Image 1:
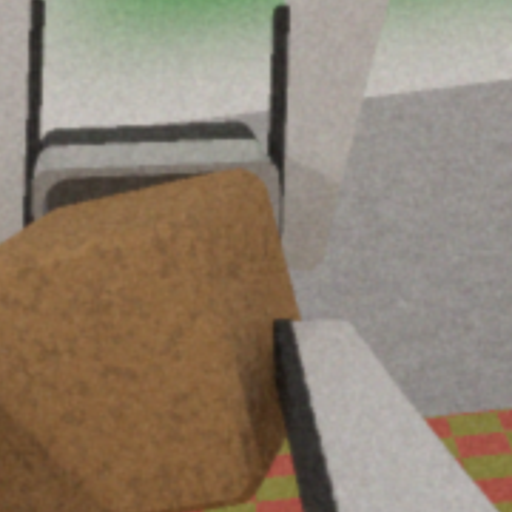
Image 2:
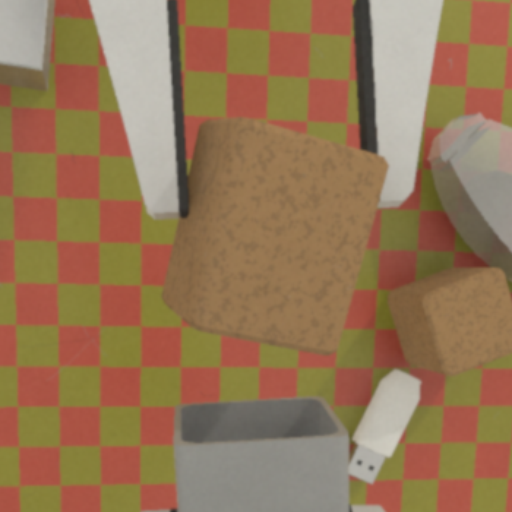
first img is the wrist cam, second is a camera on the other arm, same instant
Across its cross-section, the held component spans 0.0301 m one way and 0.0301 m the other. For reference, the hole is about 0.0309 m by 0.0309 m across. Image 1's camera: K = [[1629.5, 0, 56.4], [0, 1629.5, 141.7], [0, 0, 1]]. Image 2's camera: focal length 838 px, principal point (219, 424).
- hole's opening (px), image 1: (158, 285)
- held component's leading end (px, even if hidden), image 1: (177, 302)
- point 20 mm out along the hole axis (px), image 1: (165, 324)
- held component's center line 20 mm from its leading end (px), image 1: (135, 345)
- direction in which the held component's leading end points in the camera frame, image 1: [0.30, -0.15, 0.94]
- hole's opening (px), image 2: (254, 418)
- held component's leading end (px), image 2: (244, 328)
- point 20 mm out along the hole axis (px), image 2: (251, 322)
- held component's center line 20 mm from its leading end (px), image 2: (269, 227)
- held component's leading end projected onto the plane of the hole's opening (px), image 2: (248, 422)
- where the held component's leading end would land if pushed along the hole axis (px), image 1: (170, 266)
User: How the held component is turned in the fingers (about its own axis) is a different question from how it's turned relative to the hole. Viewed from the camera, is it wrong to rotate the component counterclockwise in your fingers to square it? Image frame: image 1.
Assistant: Yes
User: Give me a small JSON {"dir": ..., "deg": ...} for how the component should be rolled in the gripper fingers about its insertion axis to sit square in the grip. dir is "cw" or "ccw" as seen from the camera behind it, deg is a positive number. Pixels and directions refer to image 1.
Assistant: {"dir": "cw", "deg": 13}
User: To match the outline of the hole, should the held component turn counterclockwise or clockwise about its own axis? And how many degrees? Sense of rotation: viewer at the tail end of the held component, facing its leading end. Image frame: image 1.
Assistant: 13 degrees clockwise
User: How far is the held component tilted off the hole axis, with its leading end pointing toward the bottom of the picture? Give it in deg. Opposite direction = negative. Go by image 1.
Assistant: 0
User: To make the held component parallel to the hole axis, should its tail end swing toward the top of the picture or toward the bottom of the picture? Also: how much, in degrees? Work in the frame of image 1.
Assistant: 0 degrees
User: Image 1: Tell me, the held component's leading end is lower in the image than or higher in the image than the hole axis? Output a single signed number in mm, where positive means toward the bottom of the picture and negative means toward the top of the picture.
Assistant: -2.6
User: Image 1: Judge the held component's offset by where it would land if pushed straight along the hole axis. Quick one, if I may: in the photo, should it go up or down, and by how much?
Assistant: Down, 2.6 mm
